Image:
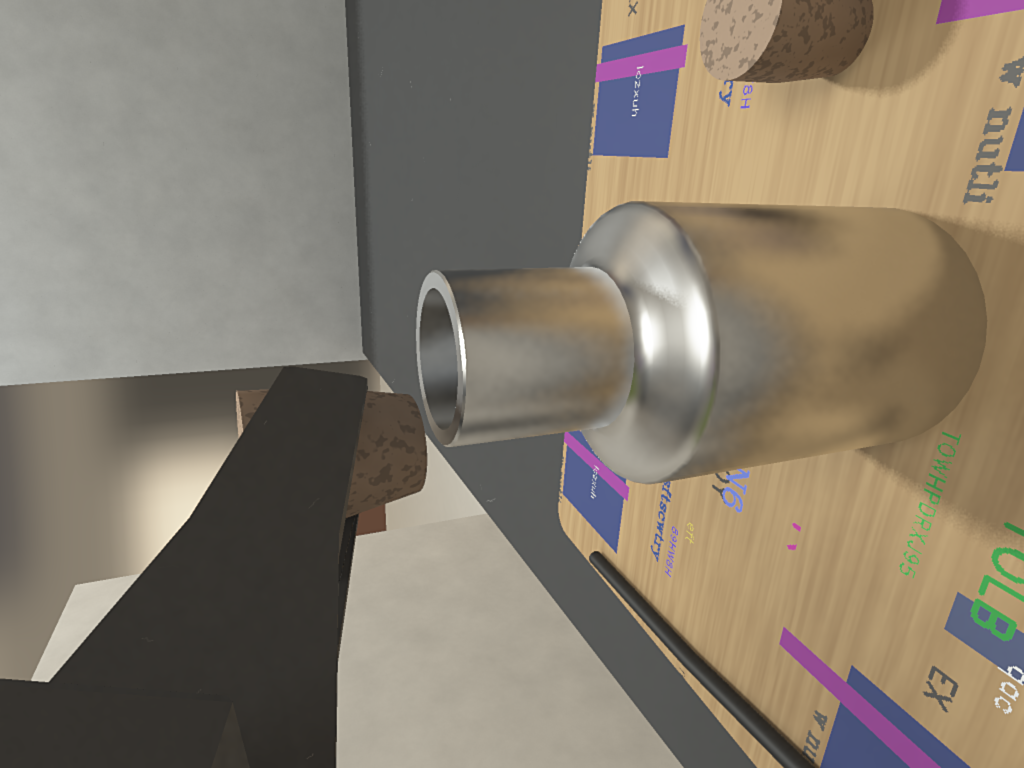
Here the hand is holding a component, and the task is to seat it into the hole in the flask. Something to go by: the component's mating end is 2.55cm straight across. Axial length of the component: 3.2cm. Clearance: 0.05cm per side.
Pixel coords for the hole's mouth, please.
[436, 359]

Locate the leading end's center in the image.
[411, 443]

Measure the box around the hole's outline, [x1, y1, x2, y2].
[419, 288, 457, 429]

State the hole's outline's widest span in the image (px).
142 px

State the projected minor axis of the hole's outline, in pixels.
37 px

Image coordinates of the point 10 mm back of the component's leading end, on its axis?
[362, 449]

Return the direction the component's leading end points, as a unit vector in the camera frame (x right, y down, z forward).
[0.89, -0.08, 0.44]

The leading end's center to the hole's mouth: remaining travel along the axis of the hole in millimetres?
3.6 mm

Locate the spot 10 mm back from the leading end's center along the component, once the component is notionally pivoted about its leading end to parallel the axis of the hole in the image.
[361, 449]

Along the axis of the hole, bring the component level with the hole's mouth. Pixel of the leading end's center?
[428, 440]

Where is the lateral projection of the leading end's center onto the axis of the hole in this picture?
[417, 360]

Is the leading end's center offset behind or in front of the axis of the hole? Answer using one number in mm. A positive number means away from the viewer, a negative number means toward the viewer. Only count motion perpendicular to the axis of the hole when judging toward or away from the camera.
13.0

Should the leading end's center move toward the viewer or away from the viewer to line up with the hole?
toward

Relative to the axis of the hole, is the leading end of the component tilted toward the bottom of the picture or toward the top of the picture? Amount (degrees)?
0.0 degrees

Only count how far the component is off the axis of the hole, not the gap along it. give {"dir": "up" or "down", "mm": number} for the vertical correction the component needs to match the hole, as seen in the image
{"dir": "up", "mm": 15.7}

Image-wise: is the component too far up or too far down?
Too far down

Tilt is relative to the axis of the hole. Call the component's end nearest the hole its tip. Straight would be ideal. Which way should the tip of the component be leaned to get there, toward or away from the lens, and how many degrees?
Toward the lens, 4.5°

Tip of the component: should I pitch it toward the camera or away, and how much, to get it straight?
Toward, 4.5°
